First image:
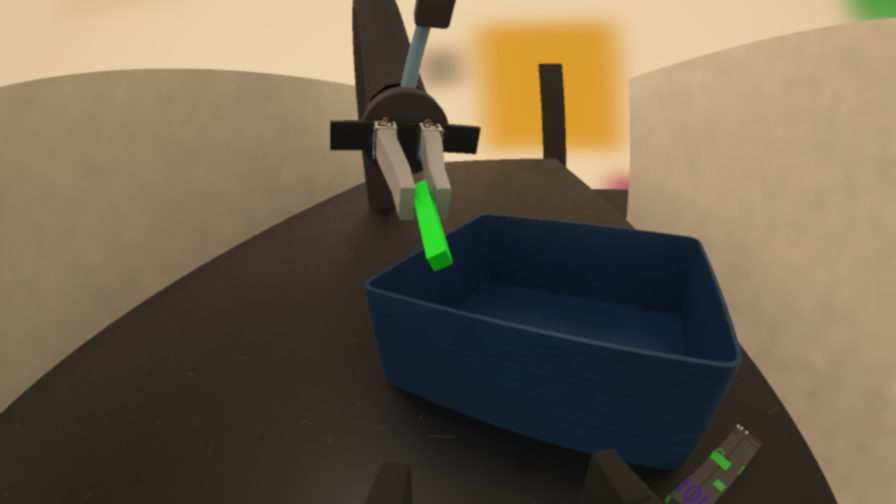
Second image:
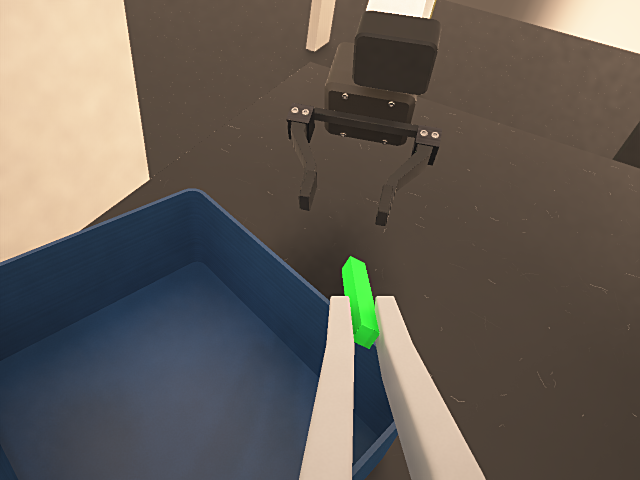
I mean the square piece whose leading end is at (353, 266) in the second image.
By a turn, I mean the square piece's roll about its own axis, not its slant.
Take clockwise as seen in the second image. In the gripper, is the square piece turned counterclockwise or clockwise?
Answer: Clockwise
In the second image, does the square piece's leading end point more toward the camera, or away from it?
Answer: Away
